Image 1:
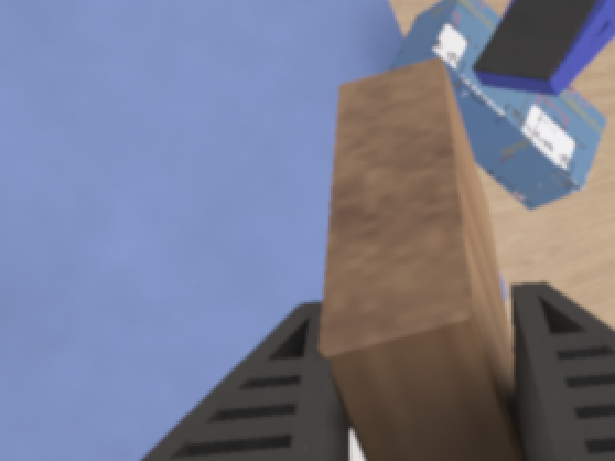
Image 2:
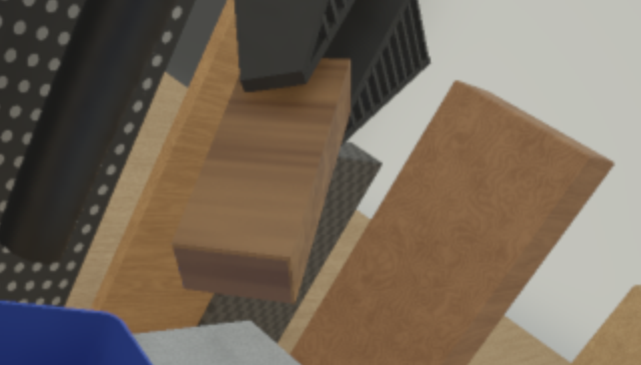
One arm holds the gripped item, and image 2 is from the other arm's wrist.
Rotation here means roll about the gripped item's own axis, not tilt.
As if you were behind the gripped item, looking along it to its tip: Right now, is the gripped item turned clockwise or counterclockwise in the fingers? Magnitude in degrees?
12° counterclockwise
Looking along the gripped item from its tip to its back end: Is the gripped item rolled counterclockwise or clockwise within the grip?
clockwise
